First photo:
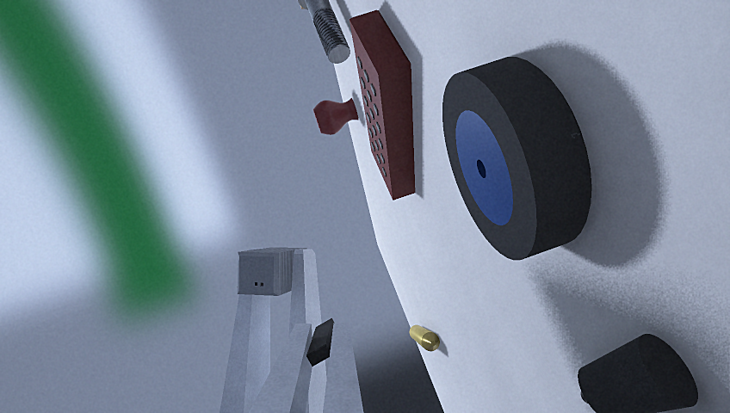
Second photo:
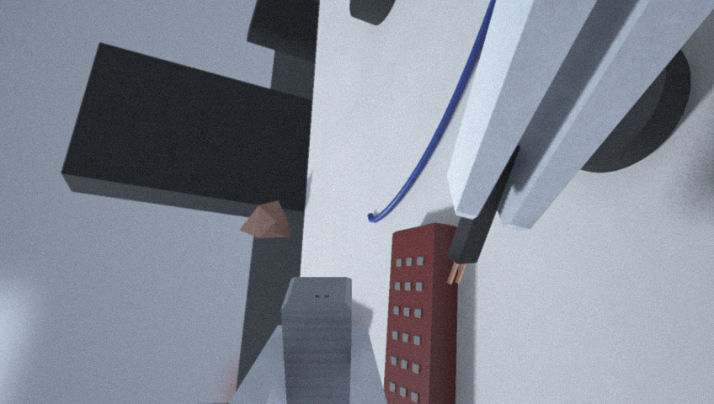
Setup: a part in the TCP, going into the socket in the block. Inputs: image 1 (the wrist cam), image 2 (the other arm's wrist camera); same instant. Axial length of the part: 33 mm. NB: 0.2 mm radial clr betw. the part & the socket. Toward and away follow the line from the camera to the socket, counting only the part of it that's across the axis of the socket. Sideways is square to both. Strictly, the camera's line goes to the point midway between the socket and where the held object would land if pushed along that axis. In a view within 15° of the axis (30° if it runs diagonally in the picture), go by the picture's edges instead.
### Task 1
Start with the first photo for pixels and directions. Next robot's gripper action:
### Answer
Swing the part's tail end 7° toward the top of the picture and 12° further from the camera, pivoting on its tip. Twist it 29° clockwise, as seen from its tail end. Move the part 23.1 mm toward the top of the picture and 23.3 mm further from the camera. Then push it straight in.
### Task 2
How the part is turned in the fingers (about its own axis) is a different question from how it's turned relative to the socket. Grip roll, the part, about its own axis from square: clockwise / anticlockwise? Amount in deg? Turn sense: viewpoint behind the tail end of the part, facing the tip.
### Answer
Unclear from this view: somewhere between 10° anticlockwise and 38° anticlockwise. I'd look again from closer, or from another side.
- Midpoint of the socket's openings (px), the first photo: (258, 284)
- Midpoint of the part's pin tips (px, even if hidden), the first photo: (327, 322)
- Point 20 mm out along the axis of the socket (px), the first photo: (230, 293)
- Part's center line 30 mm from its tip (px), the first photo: (320, 351)
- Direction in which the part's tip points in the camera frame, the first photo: [-0.02, 0.01, 1.00]
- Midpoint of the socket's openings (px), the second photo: (322, 296)
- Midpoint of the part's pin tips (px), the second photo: (453, 282)
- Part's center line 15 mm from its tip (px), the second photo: (475, 223)
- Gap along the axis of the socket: 9.5 mm
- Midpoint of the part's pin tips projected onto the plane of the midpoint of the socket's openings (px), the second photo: (450, 319)
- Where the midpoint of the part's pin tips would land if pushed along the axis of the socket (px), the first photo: (335, 316)
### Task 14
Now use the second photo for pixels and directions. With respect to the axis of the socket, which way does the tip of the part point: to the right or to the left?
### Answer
Left
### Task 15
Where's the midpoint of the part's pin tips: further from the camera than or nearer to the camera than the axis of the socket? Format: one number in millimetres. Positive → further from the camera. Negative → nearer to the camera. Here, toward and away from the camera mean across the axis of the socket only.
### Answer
-8.2
